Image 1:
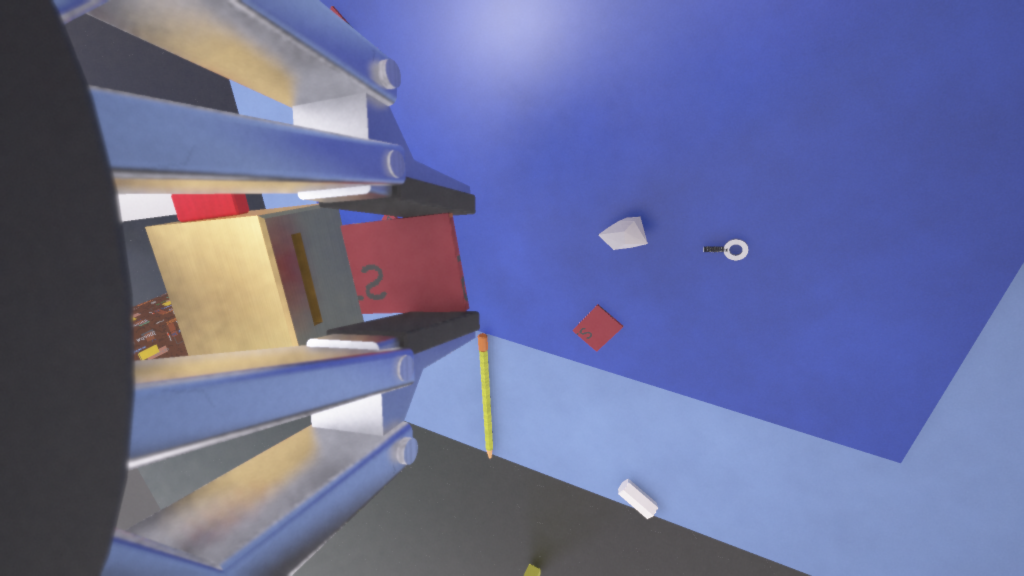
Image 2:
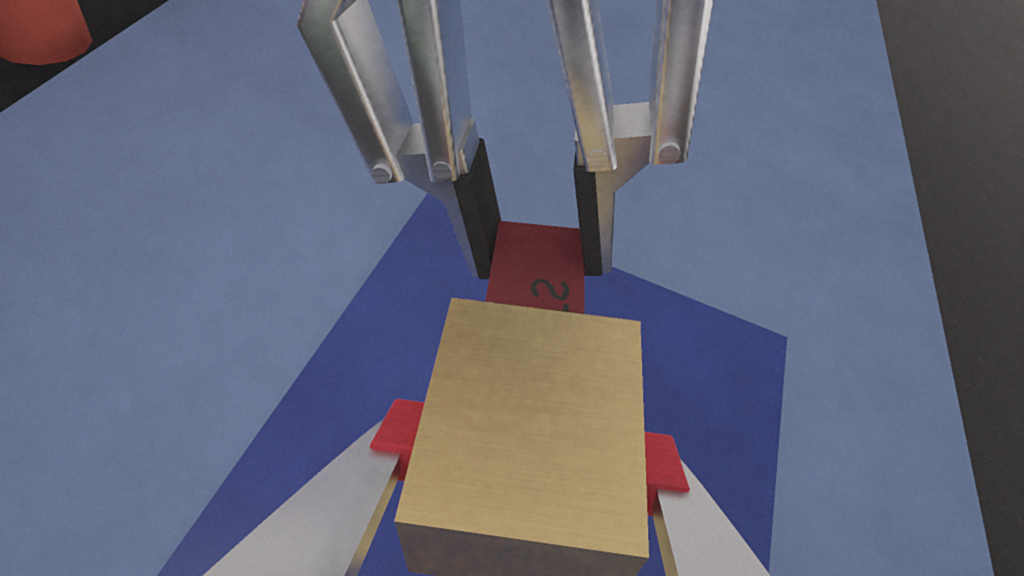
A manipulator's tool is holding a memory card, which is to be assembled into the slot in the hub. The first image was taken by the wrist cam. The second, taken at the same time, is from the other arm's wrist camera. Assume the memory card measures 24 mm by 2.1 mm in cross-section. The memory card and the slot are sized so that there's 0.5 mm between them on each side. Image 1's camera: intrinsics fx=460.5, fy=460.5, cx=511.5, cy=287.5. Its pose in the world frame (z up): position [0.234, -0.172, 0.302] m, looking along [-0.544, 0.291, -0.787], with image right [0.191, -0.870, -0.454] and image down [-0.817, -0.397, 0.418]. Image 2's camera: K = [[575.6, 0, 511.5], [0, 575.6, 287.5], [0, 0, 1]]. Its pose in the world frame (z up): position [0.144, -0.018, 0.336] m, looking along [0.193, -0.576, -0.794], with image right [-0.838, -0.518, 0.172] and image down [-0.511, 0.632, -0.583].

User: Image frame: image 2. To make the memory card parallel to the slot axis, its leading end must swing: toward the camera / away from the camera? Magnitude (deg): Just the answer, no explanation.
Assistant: away, 3 degrees
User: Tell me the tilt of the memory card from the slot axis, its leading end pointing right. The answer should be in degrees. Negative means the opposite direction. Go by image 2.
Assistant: +1
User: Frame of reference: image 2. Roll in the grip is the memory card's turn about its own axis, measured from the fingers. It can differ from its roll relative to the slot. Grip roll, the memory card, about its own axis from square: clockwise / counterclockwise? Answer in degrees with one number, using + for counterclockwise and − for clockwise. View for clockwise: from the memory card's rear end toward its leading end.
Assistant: +13
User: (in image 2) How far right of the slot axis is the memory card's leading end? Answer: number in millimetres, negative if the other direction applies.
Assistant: -0.9
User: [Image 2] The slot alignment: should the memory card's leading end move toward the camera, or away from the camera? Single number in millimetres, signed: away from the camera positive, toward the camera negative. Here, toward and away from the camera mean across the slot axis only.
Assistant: -5.9
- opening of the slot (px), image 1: (307, 279)
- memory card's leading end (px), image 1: (353, 270)
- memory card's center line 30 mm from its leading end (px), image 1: (452, 263)
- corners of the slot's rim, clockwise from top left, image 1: (290, 234), (300, 232), (322, 322), (314, 326)
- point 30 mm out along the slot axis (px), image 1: (398, 278)
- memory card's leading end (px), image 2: (534, 310)
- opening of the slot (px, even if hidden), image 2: (535, 330)
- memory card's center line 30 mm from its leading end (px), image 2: (541, 231)
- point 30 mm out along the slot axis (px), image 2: (546, 238)
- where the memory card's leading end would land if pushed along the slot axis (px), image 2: (529, 345)
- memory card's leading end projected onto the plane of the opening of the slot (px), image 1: (323, 270)
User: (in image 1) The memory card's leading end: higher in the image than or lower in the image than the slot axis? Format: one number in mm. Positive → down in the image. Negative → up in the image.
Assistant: -2.4
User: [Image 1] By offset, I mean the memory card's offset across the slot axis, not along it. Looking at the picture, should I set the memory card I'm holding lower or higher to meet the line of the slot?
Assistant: lower
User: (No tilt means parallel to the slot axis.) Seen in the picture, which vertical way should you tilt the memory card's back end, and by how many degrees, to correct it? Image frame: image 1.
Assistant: Down, 2°
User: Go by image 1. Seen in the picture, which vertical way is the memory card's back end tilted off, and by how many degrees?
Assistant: Up, 2°
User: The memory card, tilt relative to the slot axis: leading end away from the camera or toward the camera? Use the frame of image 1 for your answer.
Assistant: toward
